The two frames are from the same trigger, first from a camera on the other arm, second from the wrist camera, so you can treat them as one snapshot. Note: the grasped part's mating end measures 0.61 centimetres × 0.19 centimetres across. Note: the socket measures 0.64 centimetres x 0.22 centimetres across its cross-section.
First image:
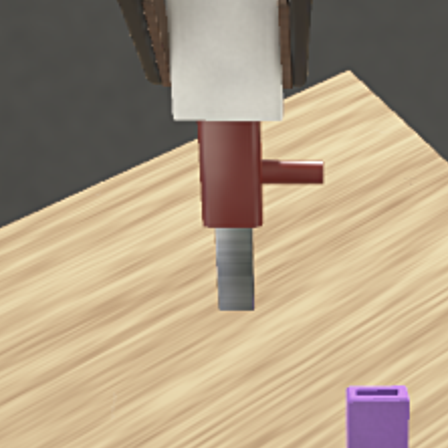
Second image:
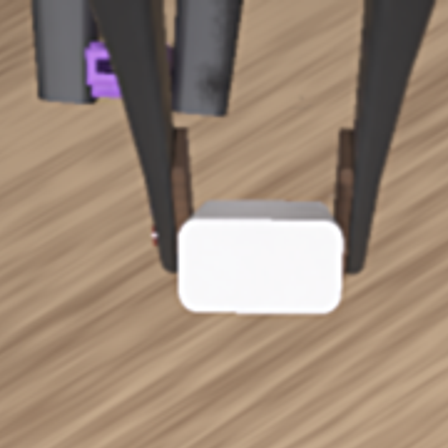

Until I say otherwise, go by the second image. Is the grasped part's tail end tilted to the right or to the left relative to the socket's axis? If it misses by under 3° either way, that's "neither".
neither
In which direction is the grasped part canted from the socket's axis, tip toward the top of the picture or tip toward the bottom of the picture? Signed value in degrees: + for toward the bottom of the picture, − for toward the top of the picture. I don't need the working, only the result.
0.0
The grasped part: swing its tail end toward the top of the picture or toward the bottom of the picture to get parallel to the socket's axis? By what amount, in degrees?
0.0°
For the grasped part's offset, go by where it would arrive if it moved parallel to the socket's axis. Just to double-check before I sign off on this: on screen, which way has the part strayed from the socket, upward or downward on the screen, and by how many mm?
Downward, 21.4 mm
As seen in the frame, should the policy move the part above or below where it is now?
Above
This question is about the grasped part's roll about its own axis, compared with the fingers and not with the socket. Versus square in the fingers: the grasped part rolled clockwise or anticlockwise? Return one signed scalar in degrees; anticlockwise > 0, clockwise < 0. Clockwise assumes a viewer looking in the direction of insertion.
0.0
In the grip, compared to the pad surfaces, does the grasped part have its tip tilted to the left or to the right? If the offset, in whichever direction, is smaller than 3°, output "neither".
neither
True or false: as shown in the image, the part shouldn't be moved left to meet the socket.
False
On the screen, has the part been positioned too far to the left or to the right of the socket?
It has been positioned too far to the right.
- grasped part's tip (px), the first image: (237, 308)
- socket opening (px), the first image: (377, 392)
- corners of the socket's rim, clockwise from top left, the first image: (355, 389), (397, 388), (399, 394), (356, 395)
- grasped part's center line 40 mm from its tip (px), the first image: (227, 63)
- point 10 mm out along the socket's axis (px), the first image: (378, 330)
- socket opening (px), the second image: (117, 66)
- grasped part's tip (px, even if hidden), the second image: (266, 218)
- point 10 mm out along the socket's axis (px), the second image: (109, 63)
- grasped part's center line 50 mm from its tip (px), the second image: (261, 253)
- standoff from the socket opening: 6.3 mm
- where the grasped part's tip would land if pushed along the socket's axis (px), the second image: (266, 215)
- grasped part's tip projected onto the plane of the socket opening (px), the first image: (238, 343)
